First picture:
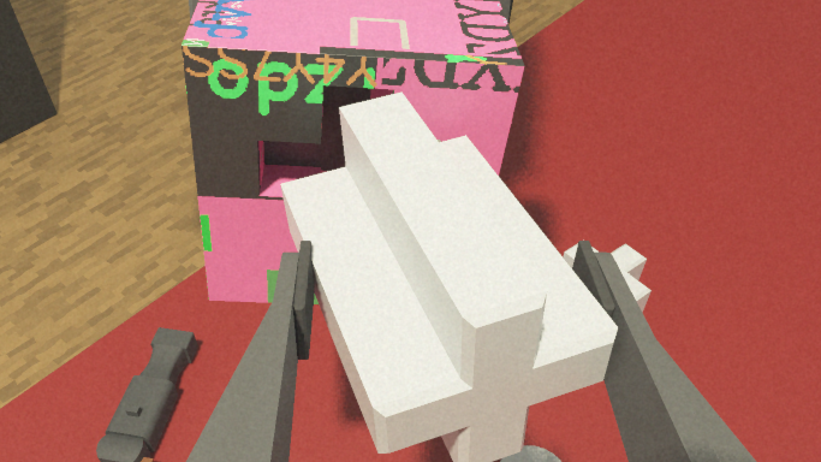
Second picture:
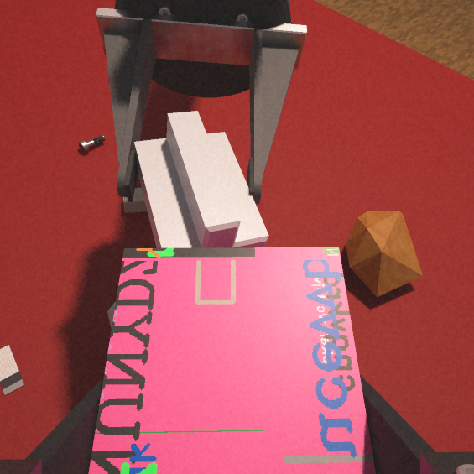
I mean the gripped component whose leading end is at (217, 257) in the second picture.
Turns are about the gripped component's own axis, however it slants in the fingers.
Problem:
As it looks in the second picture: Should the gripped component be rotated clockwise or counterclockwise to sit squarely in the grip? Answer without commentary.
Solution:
counterclockwise
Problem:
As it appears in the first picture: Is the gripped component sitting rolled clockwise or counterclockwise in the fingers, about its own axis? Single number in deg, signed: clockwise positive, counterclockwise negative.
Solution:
-4
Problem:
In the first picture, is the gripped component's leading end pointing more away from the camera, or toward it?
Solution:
away
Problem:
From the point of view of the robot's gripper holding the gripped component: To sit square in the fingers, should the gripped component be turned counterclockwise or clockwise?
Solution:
clockwise
